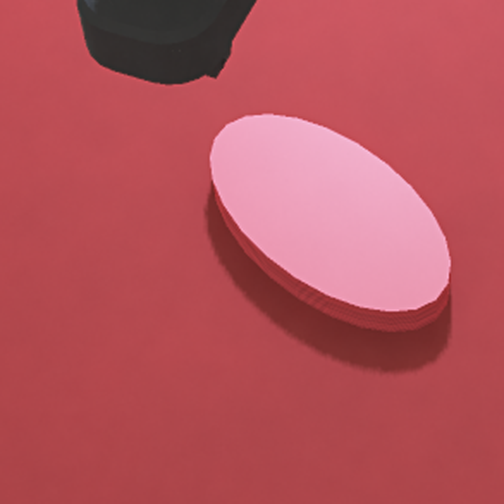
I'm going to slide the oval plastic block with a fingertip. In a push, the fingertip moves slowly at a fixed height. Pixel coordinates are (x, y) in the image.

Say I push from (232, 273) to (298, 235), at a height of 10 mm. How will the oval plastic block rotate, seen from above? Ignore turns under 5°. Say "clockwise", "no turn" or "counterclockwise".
no turn
